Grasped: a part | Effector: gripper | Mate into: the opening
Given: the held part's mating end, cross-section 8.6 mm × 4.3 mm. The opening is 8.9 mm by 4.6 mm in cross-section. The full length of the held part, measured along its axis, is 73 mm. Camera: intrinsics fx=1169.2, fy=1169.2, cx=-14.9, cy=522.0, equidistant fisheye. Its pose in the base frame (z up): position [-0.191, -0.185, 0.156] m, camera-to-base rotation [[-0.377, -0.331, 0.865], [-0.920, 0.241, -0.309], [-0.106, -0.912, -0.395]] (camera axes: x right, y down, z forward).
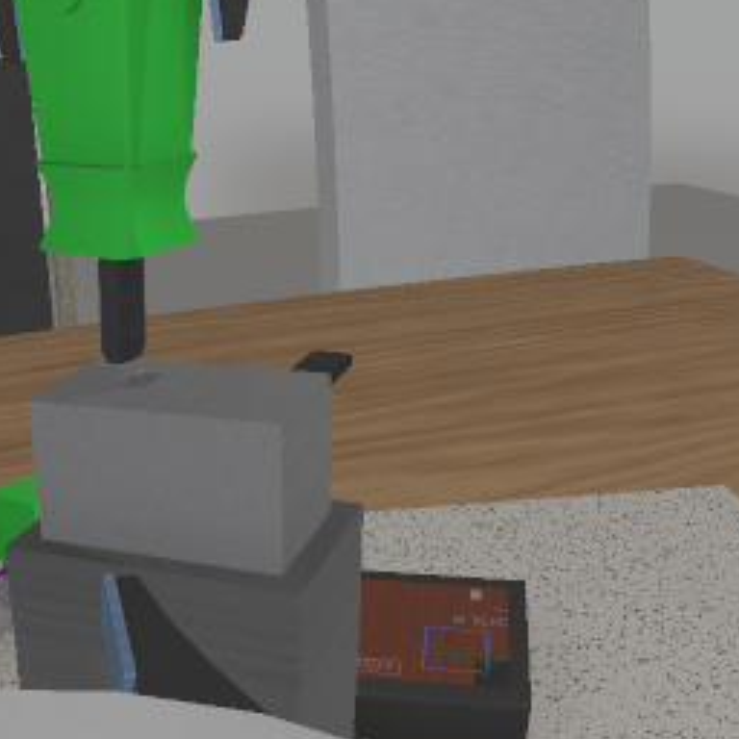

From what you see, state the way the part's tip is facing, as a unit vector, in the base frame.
[0.04, 0.03, -1.00]
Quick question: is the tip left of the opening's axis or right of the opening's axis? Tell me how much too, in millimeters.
left, 2.3 mm
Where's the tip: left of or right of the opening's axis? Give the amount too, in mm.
left, 2.3 mm
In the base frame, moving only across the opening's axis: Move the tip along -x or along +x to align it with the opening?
+x
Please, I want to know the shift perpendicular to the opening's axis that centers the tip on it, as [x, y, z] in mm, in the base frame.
[3.8, -4.7, 0.0]
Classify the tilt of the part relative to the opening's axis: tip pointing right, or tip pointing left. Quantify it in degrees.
left, 2 degrees
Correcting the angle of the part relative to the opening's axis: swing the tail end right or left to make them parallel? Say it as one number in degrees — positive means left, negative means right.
2
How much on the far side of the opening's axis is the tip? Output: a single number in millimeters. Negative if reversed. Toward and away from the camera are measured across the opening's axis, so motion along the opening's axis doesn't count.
-5.6
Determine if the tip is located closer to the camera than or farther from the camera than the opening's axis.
closer
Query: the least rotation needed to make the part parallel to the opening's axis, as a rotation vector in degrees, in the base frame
[-2, 2, 0]
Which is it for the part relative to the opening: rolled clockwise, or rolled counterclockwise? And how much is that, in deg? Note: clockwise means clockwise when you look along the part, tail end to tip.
clockwise, 11 degrees
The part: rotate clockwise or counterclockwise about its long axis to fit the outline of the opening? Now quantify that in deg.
counterclockwise, 11 degrees
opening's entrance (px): (140, 379)
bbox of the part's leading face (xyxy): [106, 352, 141, 364]
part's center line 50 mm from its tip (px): (111, 34)
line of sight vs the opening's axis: 73 degrees
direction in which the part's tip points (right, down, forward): [0.07, 0.90, 0.42]
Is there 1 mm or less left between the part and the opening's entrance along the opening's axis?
no
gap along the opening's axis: 5.3 mm
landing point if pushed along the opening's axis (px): (126, 390)
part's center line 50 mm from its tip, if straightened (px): (96, 34)
